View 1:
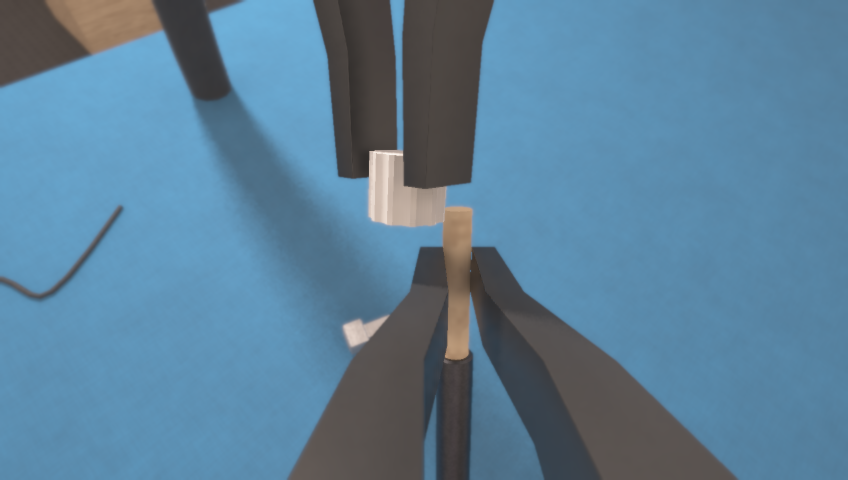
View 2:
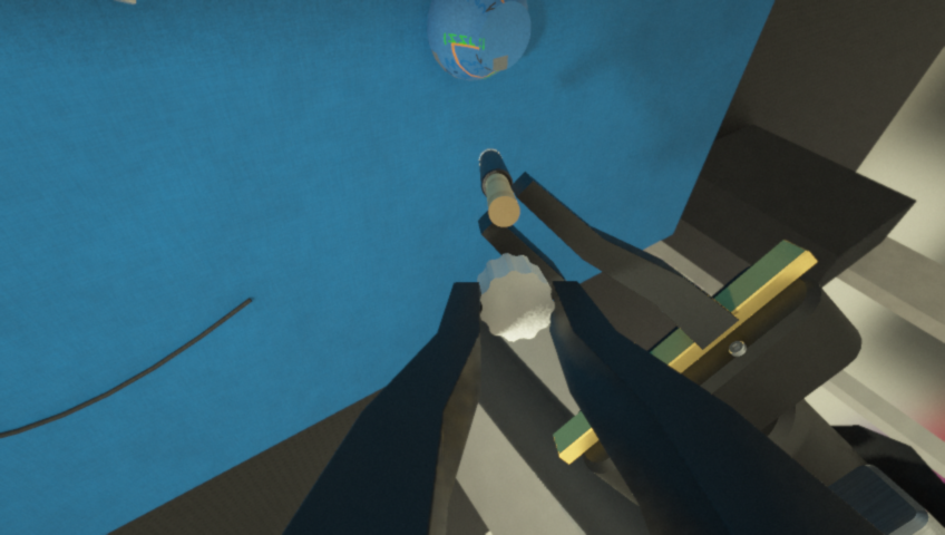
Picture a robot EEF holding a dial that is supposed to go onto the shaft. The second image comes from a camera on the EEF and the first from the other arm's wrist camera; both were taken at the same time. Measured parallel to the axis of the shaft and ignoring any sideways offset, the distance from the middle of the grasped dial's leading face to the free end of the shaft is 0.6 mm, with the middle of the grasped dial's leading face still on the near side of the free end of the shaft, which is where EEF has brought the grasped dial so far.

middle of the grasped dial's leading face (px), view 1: (406, 217)
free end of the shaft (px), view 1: (457, 209)
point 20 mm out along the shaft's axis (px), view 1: (459, 133)
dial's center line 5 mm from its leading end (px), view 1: (407, 196)
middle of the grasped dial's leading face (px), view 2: (509, 285)
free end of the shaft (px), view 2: (504, 211)
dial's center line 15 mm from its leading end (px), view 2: (517, 306)
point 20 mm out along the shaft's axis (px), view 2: (509, 231)
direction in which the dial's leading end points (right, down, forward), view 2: [-0.04, -0.29, 0.96]
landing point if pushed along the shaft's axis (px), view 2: (509, 284)
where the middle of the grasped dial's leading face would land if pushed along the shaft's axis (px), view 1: (406, 220)
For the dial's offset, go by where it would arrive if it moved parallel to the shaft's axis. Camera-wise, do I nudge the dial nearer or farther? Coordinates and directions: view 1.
farther
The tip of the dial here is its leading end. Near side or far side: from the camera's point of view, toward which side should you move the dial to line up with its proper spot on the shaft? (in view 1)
Far side
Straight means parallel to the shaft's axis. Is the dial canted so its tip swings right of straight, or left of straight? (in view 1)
Left
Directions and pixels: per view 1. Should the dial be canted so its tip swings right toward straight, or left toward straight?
Right
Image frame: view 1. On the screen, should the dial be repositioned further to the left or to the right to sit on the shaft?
It should be repositioned further to the right.
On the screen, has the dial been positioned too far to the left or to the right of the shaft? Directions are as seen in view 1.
It has been positioned too far to the left.
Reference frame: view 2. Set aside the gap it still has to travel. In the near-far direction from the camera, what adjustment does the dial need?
Move it nearer the camera.
